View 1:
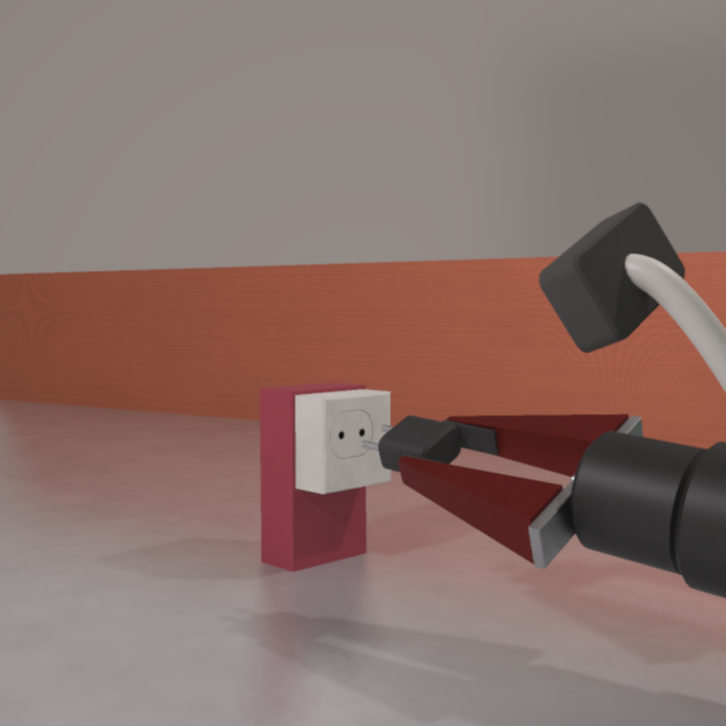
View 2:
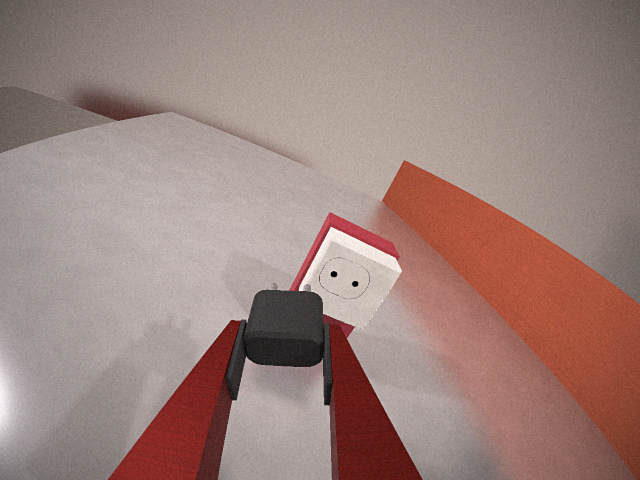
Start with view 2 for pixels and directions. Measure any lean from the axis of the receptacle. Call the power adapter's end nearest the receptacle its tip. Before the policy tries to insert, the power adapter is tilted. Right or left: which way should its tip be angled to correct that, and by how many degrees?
Right, 3 degrees

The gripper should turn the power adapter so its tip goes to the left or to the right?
So the tip goes to the right.

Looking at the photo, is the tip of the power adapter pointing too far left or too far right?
It's pointing too far left.

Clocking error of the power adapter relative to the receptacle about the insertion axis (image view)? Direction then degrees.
CCW 24 deg

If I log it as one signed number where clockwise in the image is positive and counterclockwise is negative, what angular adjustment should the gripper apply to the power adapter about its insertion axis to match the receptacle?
24°

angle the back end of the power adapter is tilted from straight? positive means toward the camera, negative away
-7°

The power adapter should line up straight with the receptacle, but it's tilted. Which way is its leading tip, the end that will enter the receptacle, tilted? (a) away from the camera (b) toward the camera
b

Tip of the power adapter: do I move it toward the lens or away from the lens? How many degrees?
Away from the lens, 7°

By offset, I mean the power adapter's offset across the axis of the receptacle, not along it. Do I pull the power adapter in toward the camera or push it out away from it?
Push it out away from the camera, 25.4 mm.

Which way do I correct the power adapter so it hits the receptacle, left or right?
right

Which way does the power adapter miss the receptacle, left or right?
left

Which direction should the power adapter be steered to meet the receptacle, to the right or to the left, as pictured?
It should be steered to the right.
